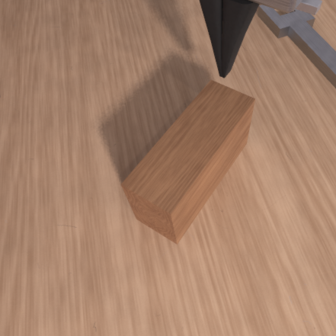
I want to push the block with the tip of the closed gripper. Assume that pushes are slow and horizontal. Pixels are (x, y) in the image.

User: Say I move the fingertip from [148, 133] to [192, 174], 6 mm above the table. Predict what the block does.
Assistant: It slides along with almost no turn.
